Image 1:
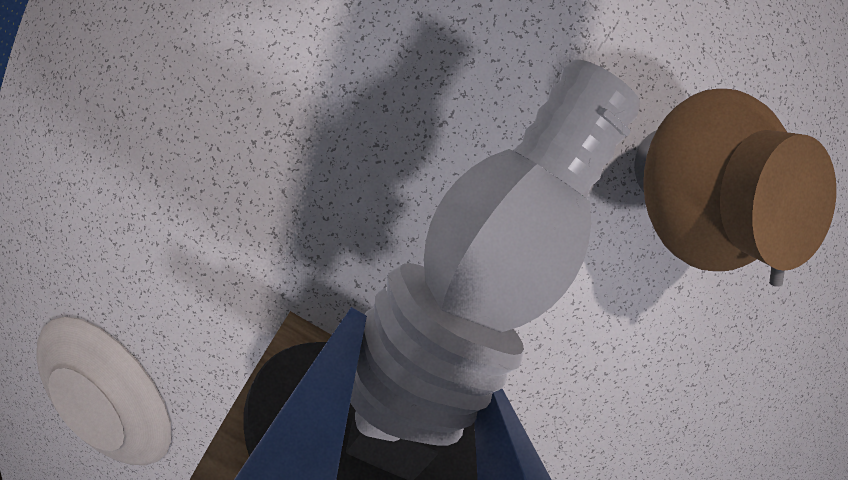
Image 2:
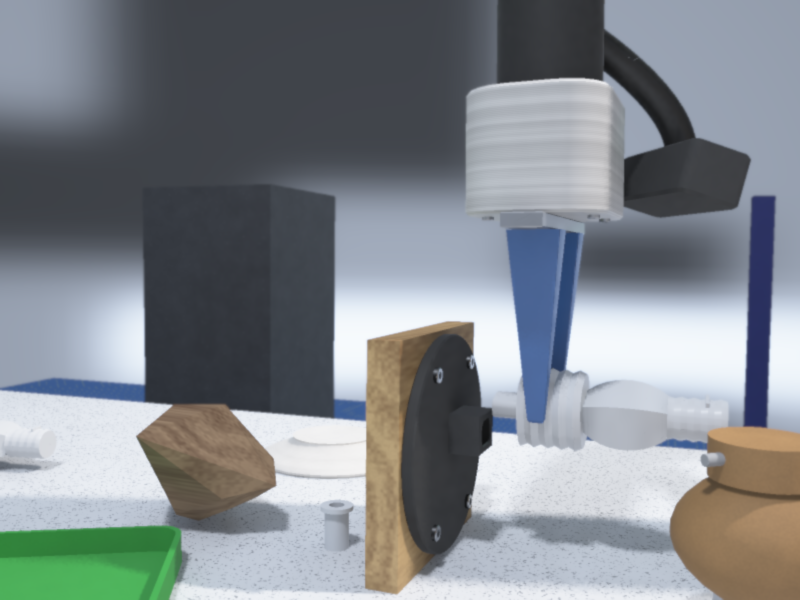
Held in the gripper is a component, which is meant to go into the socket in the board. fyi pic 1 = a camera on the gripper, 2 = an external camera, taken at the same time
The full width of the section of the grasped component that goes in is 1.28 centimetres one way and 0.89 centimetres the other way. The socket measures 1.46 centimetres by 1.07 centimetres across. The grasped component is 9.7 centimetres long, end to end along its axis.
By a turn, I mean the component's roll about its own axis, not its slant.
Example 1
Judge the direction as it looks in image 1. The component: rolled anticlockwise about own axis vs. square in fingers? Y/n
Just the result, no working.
Yes

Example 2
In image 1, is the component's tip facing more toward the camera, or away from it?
Away

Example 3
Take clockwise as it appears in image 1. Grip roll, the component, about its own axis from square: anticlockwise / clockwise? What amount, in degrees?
18 degrees anticlockwise

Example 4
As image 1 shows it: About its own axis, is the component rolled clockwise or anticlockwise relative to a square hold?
Anticlockwise

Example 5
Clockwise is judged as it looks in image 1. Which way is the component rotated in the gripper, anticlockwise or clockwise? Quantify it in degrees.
18 degrees anticlockwise
